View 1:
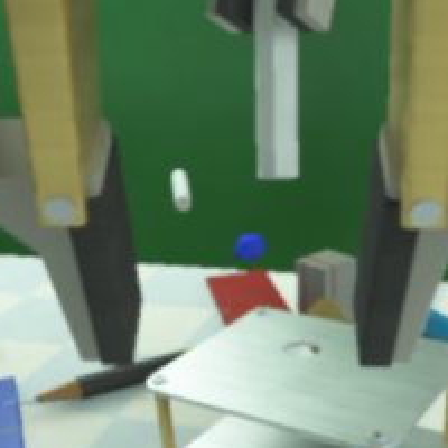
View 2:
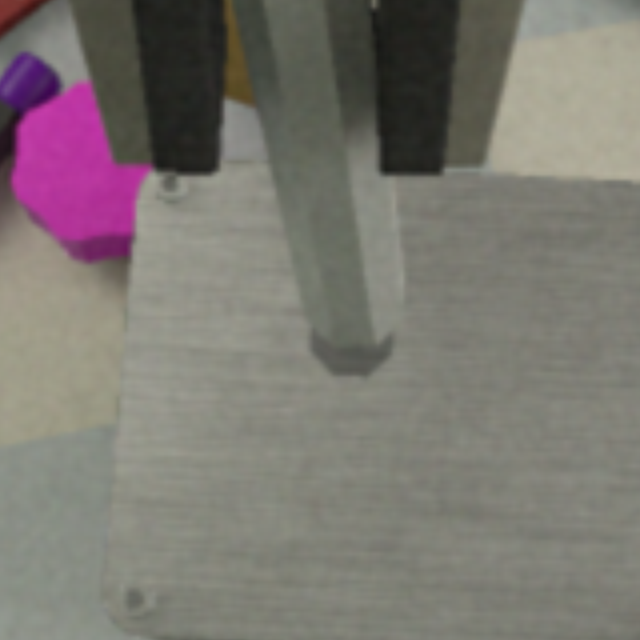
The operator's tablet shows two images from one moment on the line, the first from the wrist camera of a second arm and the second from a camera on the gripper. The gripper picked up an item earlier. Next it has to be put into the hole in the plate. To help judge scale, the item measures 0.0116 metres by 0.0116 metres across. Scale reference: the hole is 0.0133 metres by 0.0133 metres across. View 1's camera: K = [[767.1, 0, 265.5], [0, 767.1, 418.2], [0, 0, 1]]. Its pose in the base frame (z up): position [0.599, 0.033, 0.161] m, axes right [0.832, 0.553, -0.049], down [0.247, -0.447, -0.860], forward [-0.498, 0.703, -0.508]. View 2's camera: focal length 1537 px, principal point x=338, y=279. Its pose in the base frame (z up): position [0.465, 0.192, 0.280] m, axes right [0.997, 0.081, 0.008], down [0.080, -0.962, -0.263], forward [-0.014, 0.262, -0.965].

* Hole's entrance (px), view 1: x=300, y=349
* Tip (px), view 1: x=277, y=177
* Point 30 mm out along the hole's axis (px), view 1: x=298, y=270
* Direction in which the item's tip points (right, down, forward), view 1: [0.02, 0.96, 0.27]
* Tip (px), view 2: x=355, y=303
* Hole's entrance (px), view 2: x=352, y=335
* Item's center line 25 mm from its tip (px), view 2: x=336, y=190
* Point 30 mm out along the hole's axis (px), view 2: x=355, y=287
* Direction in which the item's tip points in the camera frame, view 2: [0.09, 0.48, 0.87]
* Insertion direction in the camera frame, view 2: [-0.01, 0.26, 0.96]
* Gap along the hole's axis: 64 mm
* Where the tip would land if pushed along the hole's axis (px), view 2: x=348, y=403
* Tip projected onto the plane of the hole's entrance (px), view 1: x=285, y=361

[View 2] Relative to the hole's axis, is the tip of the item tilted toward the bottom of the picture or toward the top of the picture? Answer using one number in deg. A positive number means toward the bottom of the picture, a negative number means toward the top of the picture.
14

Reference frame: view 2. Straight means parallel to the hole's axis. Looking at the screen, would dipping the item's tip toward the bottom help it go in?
No

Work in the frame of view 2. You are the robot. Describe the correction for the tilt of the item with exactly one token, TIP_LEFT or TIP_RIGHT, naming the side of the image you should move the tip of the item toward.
TIP_LEFT

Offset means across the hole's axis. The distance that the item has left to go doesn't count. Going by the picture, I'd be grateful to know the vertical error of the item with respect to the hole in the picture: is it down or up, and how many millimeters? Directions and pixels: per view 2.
Down, 11 mm

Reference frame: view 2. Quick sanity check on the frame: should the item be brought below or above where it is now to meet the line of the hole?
Above
